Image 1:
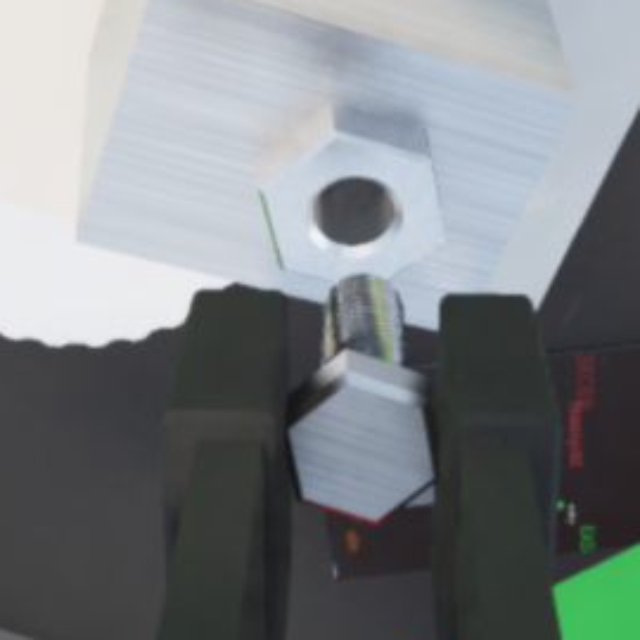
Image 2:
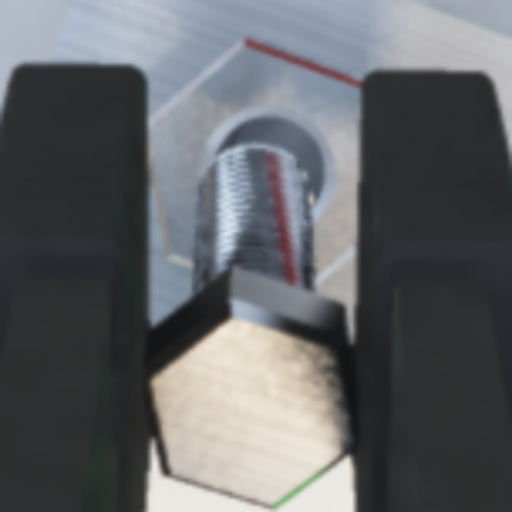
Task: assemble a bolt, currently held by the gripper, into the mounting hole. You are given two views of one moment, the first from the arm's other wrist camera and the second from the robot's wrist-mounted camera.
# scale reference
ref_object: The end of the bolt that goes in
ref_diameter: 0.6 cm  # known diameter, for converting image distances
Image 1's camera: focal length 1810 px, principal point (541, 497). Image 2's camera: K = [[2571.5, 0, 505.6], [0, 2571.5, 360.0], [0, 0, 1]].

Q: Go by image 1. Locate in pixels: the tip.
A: (363, 309)
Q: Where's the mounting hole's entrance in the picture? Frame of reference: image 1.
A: (354, 217)
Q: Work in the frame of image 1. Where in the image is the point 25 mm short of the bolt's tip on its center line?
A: (362, 450)
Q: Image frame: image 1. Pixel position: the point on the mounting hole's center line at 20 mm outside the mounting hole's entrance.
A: (373, 380)
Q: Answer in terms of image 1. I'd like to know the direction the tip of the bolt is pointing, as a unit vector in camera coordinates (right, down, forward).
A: [-0.08, -0.44, 0.89]
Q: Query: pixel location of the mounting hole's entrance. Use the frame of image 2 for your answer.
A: (268, 172)
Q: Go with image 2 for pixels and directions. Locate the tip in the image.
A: (254, 192)
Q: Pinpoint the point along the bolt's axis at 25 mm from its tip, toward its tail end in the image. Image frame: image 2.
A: (253, 408)
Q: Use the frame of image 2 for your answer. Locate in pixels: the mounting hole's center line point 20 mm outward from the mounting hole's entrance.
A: (239, 205)
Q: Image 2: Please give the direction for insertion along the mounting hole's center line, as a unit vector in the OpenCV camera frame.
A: [-0.02, -0.15, 0.99]
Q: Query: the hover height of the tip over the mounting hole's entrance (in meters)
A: 0.0119 m
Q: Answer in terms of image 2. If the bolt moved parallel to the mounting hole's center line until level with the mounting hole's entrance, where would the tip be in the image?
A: (271, 173)
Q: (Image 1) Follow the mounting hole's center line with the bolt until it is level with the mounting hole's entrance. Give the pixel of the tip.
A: (352, 216)
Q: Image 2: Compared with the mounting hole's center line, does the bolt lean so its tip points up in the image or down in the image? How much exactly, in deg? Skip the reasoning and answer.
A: Up, 17°
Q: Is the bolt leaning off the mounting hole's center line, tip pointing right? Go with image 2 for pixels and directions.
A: No
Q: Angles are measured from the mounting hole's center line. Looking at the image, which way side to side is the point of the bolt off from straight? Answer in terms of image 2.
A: Left
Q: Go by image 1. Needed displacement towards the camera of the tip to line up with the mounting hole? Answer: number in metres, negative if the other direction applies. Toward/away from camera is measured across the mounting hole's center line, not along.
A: -0.0001
